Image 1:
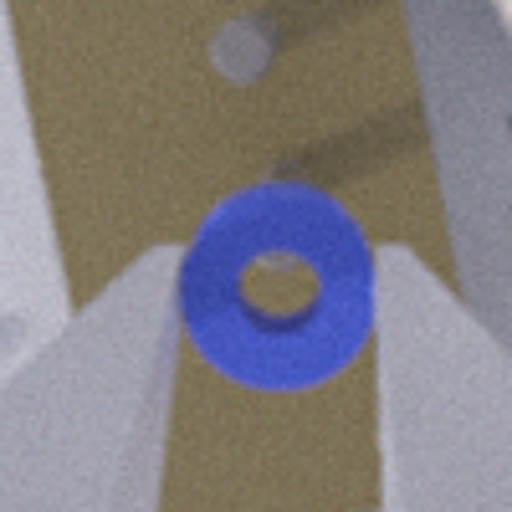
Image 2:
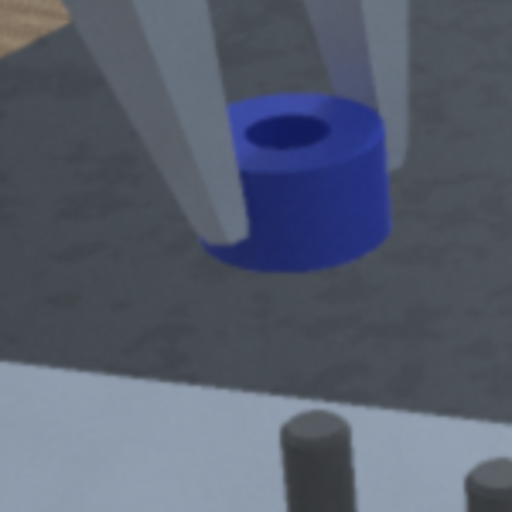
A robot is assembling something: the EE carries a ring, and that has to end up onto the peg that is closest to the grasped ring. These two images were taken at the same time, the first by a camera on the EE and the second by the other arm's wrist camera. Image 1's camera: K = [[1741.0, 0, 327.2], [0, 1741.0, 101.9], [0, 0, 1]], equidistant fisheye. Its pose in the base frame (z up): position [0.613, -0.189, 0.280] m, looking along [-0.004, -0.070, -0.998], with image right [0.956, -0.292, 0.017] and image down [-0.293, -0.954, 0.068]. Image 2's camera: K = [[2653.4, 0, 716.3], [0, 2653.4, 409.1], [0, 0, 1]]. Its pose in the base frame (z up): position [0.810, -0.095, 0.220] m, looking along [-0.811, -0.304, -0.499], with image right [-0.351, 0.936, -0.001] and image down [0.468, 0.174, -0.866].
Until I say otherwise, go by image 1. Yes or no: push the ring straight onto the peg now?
Yes. It's lined up and straight, so slide it straight on.
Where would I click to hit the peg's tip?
(282, 241)
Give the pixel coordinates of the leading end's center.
(280, 275)
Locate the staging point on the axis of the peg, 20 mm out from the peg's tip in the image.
(280, 270)
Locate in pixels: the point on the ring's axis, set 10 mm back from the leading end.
(279, 292)
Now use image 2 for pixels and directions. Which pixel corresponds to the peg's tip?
(314, 424)
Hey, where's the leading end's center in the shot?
(296, 231)
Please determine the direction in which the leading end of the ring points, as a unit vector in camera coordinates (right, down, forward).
[0.00, 0.87, 0.50]
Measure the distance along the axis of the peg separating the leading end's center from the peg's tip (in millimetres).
22.0 mm
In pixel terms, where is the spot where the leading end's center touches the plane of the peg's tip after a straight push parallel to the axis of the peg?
(313, 423)
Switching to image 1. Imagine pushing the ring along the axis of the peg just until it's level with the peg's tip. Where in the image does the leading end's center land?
(282, 243)
